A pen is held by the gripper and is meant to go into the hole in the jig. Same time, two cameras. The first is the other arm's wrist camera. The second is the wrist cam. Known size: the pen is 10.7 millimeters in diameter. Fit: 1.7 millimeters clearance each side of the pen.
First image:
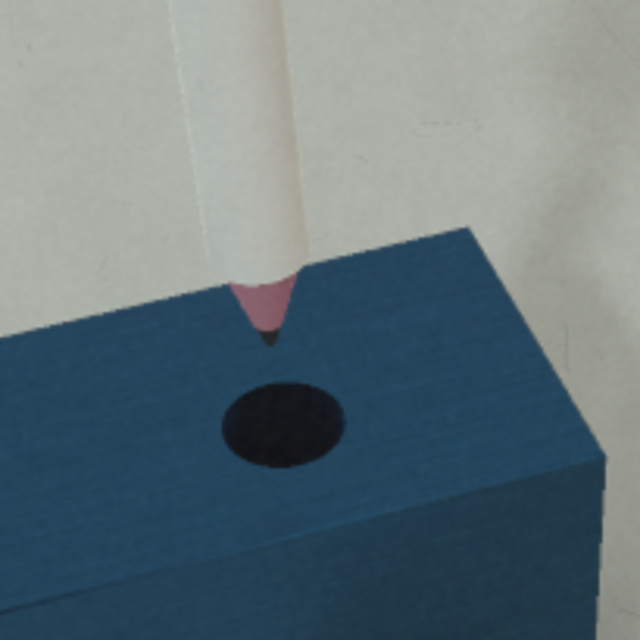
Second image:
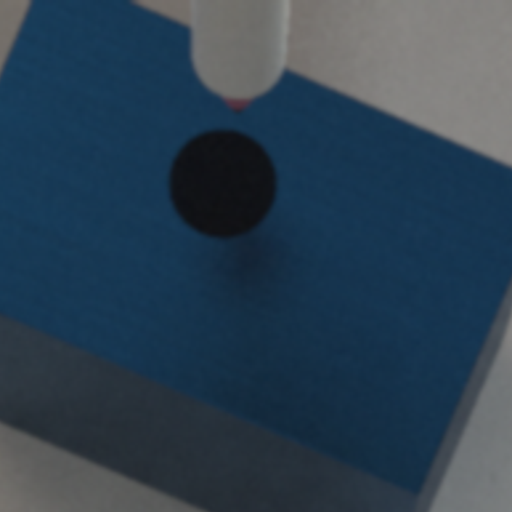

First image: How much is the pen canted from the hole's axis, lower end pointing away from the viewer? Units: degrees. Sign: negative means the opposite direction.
1

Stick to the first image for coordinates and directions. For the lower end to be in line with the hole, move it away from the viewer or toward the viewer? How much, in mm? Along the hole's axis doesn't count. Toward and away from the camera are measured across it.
Away, 3 mm

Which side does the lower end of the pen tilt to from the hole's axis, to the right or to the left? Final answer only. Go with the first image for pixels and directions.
Right

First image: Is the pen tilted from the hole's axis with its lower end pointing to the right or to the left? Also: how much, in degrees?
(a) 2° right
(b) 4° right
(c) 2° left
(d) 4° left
a
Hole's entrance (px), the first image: (283, 424)
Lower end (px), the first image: (270, 343)
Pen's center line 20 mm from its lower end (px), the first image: (251, 197)
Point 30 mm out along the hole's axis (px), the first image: (265, 214)
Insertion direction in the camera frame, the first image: [0.05, 0.73, 0.68]
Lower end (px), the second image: (237, 108)
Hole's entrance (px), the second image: (222, 183)
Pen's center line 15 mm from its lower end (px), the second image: (239, 42)
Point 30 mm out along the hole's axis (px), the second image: (213, 61)
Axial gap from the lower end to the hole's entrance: 15 mm
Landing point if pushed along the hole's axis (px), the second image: (240, 166)
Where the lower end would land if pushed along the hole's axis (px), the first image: (279, 443)

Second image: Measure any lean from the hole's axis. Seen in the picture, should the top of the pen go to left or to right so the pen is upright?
left

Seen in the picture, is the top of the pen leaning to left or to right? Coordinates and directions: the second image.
right
